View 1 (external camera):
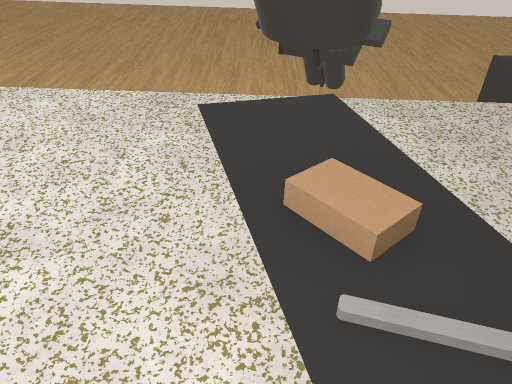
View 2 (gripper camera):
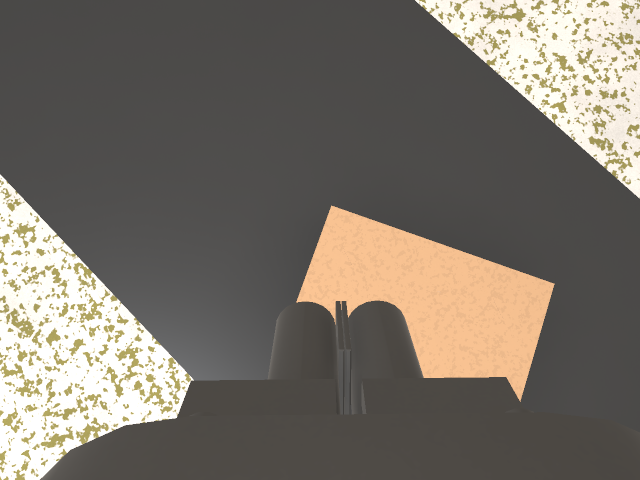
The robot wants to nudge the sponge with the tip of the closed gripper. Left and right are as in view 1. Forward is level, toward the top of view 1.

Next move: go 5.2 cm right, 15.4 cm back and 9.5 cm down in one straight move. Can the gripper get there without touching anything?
Yes
